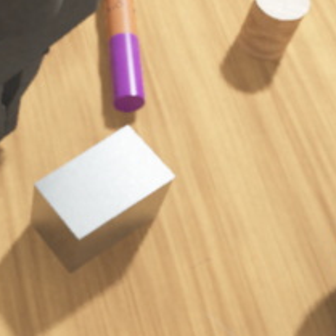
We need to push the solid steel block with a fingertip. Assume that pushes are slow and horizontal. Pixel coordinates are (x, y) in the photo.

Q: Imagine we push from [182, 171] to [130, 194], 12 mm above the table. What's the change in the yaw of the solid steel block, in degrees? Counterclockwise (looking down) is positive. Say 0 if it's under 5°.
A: 0
